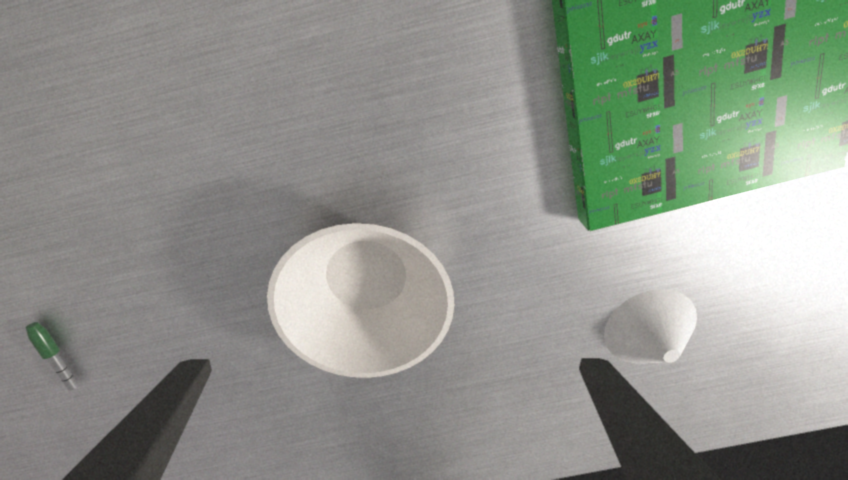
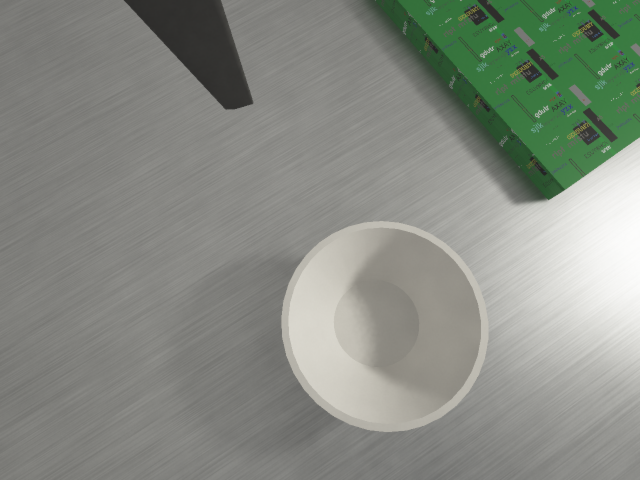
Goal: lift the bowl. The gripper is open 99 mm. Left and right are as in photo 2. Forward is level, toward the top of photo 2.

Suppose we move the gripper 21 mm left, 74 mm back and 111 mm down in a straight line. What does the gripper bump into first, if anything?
Nothing
